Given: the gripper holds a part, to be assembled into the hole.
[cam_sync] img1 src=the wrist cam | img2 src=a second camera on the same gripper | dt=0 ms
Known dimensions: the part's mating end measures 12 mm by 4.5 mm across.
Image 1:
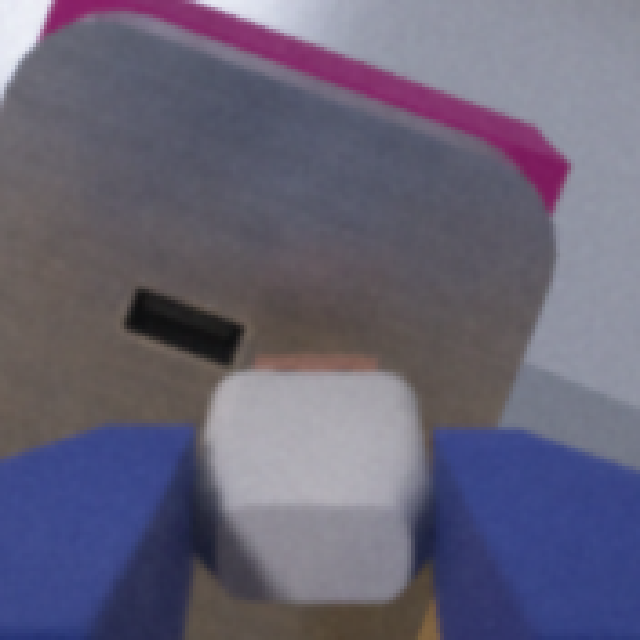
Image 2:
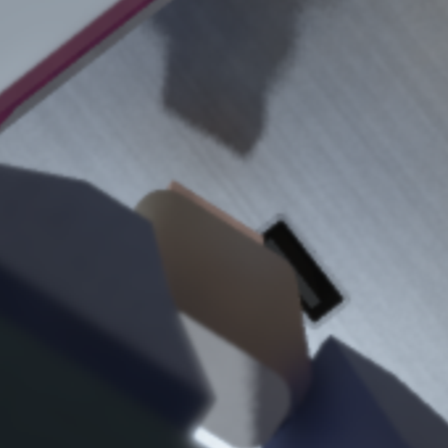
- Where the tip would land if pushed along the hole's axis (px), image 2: (207, 196)
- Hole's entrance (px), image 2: (297, 271)
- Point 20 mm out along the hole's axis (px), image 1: (163, 390)

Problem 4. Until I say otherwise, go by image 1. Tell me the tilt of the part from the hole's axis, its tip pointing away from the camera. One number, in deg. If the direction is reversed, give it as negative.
0

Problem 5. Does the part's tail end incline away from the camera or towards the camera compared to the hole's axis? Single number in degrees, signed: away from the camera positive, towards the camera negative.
0
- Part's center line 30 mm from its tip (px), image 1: (313, 502)
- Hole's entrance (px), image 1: (183, 327)

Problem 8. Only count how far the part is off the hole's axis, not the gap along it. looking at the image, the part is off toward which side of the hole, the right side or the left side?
the right side
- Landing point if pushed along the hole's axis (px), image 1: (315, 345)
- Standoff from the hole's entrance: 10.5 mm

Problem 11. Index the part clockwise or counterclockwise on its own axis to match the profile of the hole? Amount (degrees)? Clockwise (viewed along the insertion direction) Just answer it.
Clockwise, 20 degrees

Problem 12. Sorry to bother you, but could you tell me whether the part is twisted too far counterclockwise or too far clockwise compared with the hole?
Counterclockwise
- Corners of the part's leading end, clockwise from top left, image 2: (172, 178), (264, 236), (242, 270), (150, 212)
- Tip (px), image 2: (207, 224)
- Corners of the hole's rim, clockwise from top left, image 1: (137, 285), (246, 326), (230, 368), (121, 328)
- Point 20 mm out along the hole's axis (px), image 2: (311, 339)
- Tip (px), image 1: (314, 378)

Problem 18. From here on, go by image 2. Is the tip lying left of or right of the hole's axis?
Left

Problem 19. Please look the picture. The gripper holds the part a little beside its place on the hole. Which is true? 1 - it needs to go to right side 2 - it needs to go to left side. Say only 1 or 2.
1
